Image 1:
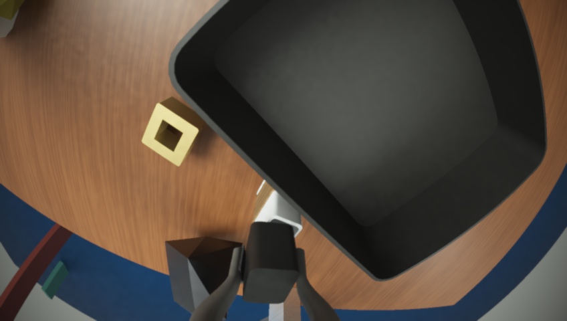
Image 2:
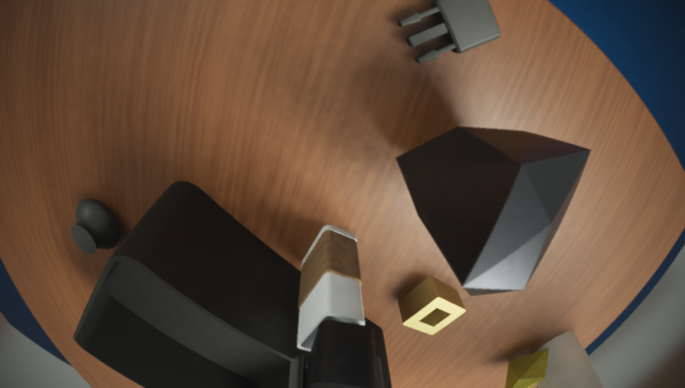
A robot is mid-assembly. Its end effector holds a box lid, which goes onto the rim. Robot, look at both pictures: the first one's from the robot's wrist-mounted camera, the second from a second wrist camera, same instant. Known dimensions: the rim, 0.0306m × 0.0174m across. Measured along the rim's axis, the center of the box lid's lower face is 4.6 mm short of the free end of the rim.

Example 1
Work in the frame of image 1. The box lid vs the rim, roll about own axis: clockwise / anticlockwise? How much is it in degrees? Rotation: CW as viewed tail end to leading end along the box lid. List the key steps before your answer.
Across its leading end, its midline runs from (247, 241) to (286, 246)
Matched to the rim, that would run from (248, 238) to (284, 248)
So it's rolled about 15° anticlockwise
=> 15° anticlockwise
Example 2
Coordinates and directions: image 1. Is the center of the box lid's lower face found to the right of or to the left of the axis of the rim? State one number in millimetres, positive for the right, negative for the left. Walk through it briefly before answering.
Leading end at (267, 244), rim at (274, 239)
Gap along the axis ≈ 4.6 mm
Pushed straight on, it lands at (267, 237)
Its miss has a component of 7.2 px to the left
Scale that way ≈ 1.92 px/mm
Offset = 7.2 / 1.92 = 3.8 mm
=> -3.8
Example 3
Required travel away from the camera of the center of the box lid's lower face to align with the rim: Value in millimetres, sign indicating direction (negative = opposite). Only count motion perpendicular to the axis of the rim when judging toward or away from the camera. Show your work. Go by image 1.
Image 1: leading end at (267, 244), rim at (274, 239)
Image 2: leading end at (338, 346), rim at (329, 336)
Let g be the gap along the axis, d the offset away from image 1's camera, and s the offset to the right in image 1
s ≈ -3.7 mm
In image 1 it looks 2.7 mm out along the axis: 0.73 g + 0.69 d + 0.01 s = 2.7
In image 2 it looks 4.4 mm out along the axis: 0.85 g - 0.53 d - 0.03 s = 4.4
Solving: g = 4.5 mm, d = -0.8 mm
=> +0.8
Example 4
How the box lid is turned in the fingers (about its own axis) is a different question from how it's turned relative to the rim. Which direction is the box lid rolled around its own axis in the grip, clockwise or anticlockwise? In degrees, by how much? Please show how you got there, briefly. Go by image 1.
Across its leading end, its midline runs from (247, 241) to (286, 246)
Square in the fingers, that would run from (247, 244) to (287, 243)
So it's rolled about 13° clockwise
=> 13° clockwise
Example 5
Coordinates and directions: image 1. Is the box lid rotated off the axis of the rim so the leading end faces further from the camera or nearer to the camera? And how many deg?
4° nearer
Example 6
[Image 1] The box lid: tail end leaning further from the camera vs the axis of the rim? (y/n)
yes
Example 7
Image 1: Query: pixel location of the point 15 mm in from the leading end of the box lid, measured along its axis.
(268, 268)
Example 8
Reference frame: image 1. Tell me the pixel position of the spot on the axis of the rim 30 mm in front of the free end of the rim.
(272, 287)
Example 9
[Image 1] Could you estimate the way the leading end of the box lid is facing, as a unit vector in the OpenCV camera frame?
[-0.07, -0.53, 0.85]
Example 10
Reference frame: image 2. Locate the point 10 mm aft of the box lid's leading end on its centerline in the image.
(337, 367)
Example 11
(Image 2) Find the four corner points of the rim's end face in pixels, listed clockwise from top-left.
(326, 311), (367, 322), (331, 356), (295, 347)
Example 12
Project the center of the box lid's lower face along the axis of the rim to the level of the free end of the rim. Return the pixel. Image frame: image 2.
(338, 337)
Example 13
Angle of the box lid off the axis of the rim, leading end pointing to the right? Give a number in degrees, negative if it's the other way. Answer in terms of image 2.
+5
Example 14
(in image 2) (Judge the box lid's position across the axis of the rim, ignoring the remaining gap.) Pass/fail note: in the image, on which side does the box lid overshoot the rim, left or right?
Right
